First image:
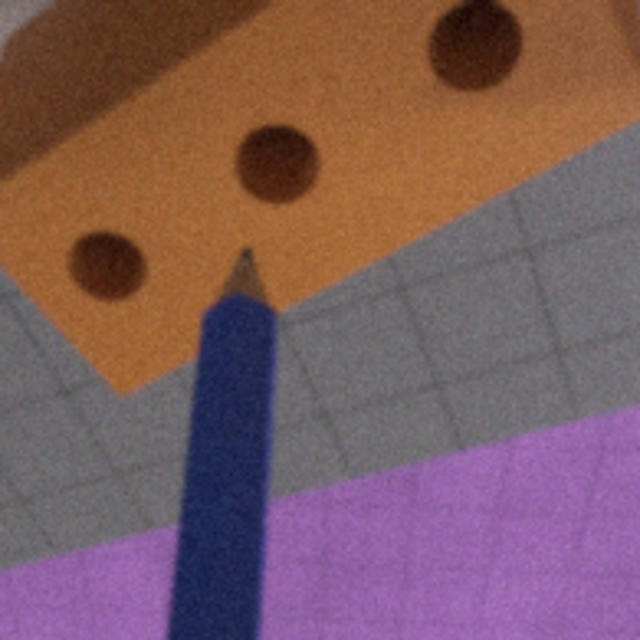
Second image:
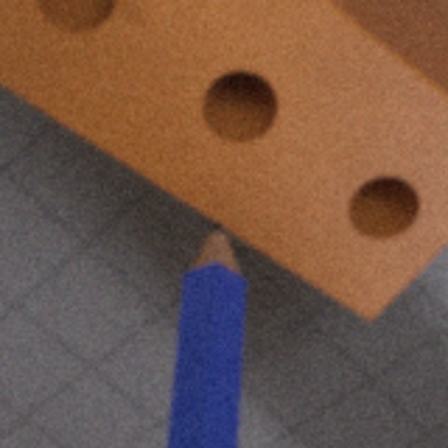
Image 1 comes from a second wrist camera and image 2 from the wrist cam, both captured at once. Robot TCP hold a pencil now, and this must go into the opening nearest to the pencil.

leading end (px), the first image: (246, 249)
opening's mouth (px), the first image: (277, 165)
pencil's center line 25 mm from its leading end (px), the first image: (236, 371)
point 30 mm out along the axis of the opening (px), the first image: (264, 298)
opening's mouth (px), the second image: (240, 108)
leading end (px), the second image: (218, 224)
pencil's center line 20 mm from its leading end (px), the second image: (212, 306)
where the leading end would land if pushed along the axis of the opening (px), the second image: (219, 131)
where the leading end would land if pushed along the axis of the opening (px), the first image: (259, 134)

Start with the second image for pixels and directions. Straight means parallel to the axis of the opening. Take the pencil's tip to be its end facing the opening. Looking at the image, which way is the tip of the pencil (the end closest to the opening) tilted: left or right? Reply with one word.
right

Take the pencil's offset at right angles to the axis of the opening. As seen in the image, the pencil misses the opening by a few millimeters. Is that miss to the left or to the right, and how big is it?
To the left, 3.4 mm

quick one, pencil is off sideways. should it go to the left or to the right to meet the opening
to the right

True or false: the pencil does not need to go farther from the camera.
True
